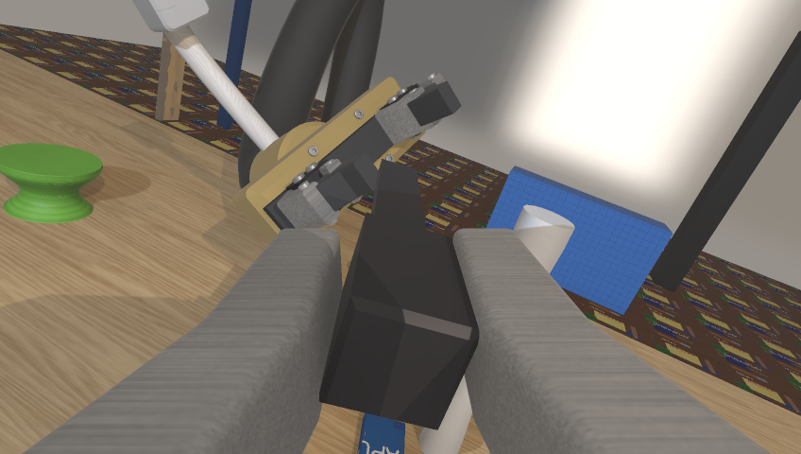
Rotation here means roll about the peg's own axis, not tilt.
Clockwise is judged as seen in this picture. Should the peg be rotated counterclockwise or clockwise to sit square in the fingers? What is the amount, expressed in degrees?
Counterclockwise, 17 degrees
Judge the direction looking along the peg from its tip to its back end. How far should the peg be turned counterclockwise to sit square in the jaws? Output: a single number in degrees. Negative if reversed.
-17
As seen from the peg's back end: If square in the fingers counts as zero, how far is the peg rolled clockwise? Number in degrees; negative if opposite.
17
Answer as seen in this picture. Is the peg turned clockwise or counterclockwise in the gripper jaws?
Clockwise
